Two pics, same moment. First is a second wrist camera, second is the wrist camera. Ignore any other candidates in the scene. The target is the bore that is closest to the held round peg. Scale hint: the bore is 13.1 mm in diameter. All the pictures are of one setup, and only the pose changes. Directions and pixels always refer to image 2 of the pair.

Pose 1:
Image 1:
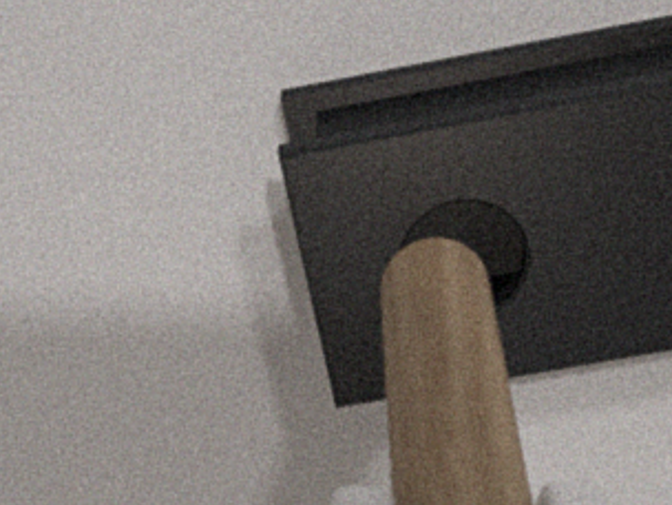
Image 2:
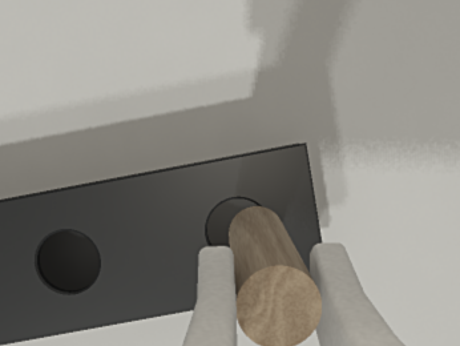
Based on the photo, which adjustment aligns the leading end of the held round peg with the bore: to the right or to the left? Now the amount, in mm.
Left, 4 mm
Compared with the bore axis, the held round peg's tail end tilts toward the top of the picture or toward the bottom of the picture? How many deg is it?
Down, 2.9 degrees

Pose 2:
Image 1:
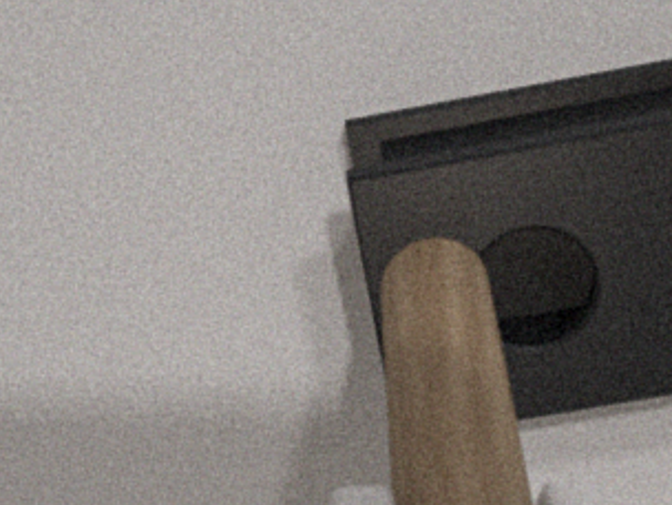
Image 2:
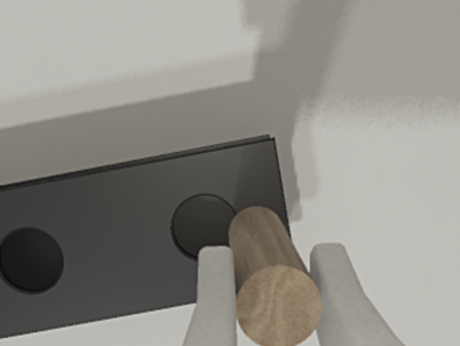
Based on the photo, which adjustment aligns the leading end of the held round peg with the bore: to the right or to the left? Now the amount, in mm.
Left, 10 mm
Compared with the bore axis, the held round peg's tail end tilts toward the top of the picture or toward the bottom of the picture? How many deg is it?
0.0 degrees
